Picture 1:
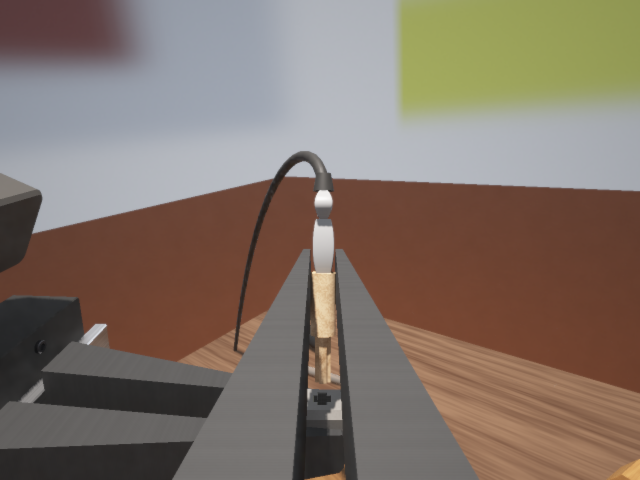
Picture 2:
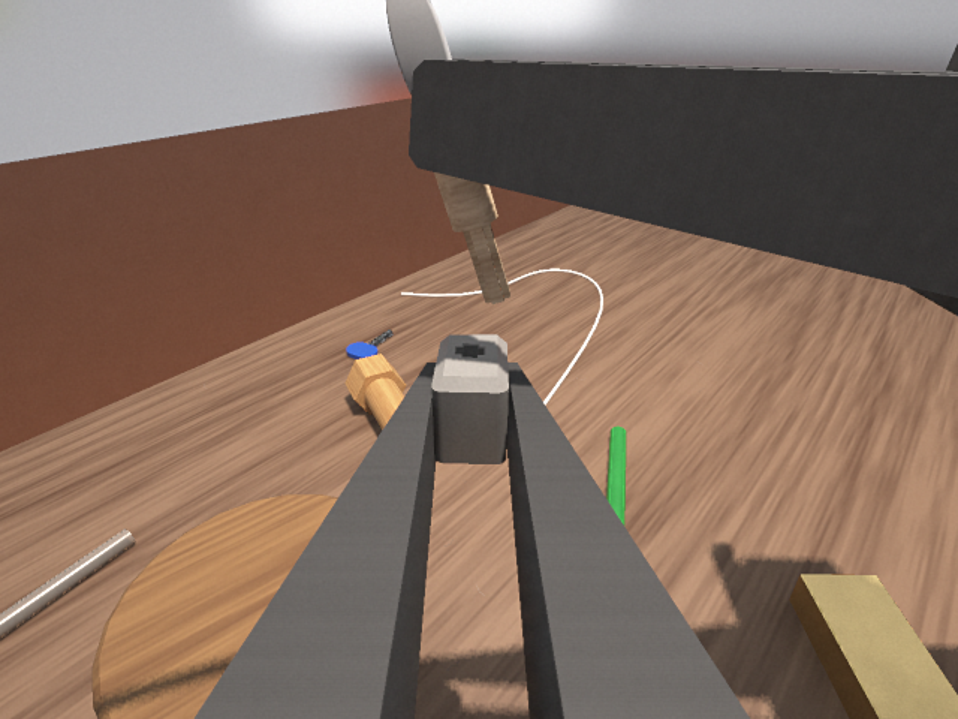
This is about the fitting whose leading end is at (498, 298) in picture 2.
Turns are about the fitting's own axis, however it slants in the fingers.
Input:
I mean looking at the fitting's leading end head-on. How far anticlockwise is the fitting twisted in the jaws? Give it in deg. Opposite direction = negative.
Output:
0
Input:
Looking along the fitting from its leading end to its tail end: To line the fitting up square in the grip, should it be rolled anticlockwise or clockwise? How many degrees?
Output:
0°
